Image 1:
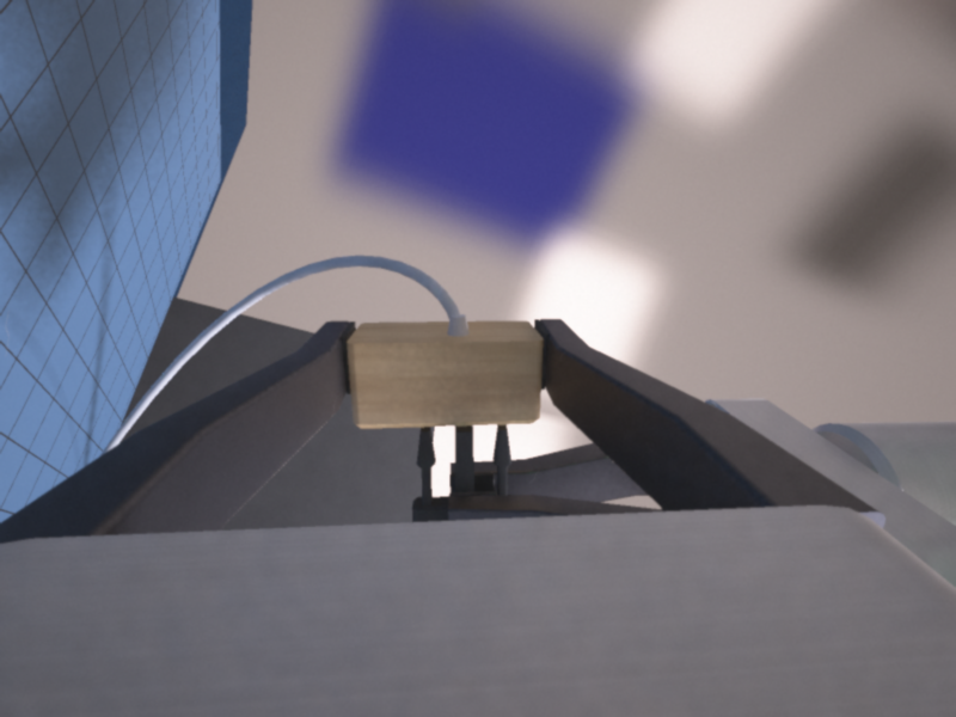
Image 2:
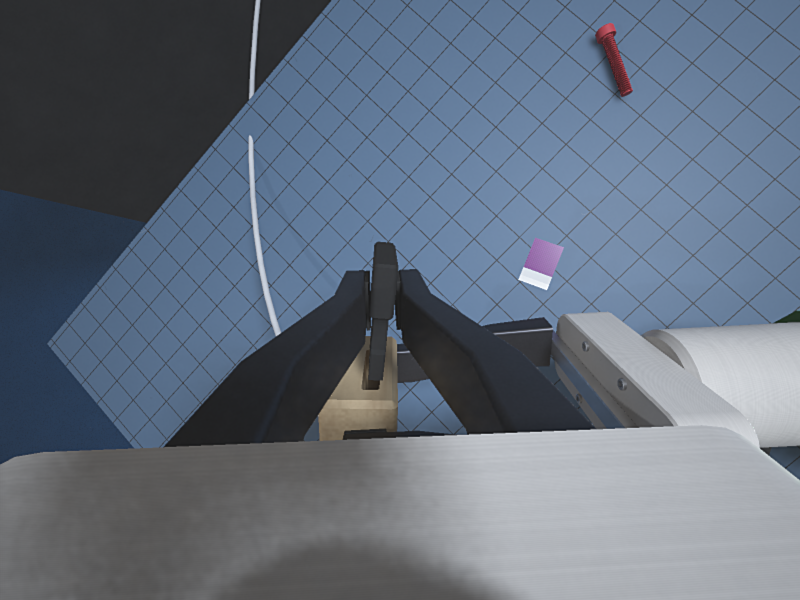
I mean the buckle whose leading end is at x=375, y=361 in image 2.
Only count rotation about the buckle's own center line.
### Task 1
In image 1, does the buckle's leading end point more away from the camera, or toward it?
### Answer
toward
